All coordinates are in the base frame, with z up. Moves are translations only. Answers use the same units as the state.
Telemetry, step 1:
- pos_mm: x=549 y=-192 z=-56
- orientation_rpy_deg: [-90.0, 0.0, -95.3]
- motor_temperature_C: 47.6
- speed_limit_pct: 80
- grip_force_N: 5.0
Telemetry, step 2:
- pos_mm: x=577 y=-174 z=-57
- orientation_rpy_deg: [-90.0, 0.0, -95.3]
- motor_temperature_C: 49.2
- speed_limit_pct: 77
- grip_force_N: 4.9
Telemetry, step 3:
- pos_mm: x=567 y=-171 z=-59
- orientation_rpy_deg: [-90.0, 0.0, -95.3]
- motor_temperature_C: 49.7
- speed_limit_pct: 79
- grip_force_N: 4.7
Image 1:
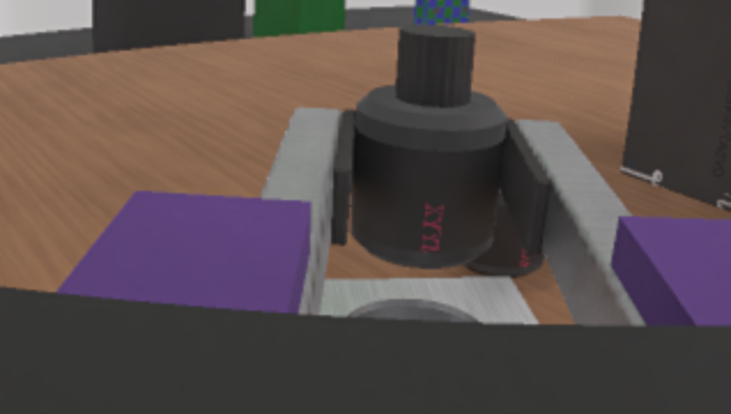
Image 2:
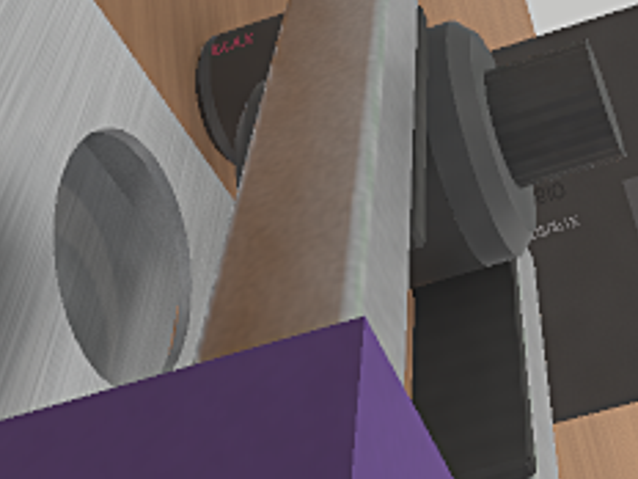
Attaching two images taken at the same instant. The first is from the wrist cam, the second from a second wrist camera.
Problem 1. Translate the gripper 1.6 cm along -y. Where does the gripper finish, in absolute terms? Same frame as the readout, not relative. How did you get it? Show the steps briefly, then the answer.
Now at x=567 y=-171 z=-59
Move by x=0 y=-16 z=0
x: 567 + 0 = 567
y: -171 - 16 = -187
z: -59 + 0 = -59
So: x=567 y=-187 z=-59
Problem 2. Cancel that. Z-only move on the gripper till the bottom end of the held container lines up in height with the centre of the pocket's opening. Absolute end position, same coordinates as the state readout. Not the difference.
x=567 y=-171 z=-78
